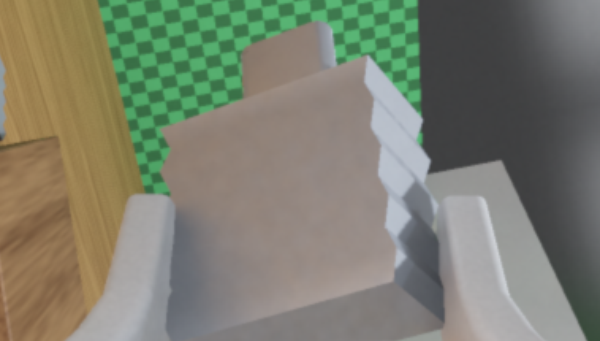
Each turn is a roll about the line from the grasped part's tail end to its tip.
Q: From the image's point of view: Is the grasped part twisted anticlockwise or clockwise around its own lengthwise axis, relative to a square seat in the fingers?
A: anticlockwise

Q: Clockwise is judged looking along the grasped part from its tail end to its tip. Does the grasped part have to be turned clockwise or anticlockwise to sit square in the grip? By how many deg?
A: clockwise, 27°

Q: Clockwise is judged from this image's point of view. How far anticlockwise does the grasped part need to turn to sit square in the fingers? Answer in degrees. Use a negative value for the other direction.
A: -27
